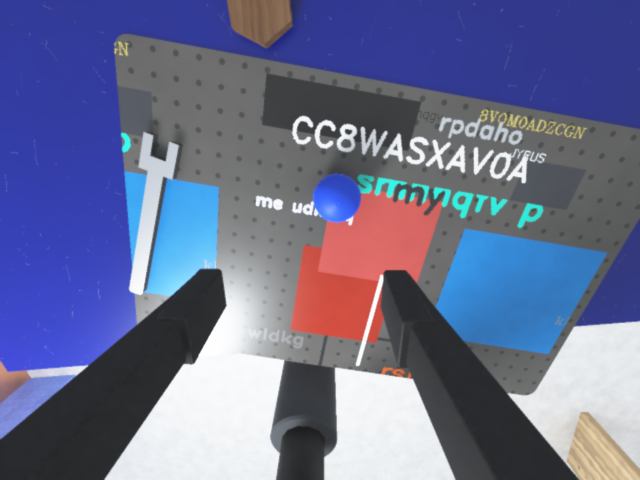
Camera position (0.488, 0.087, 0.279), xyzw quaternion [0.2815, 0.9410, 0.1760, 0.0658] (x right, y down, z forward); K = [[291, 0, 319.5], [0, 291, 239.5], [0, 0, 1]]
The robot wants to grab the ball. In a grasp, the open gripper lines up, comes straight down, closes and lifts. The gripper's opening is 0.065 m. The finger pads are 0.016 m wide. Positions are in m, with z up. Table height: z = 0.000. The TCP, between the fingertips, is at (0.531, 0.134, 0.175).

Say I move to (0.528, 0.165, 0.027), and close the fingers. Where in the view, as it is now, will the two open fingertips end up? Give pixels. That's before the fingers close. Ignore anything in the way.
(302, 227) and (373, 227)

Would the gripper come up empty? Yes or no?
Yes

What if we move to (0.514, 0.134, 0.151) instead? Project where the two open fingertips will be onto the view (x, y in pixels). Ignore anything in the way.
(267, 245) and (403, 246)

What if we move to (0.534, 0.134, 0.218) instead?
(165, 373) and (397, 377)
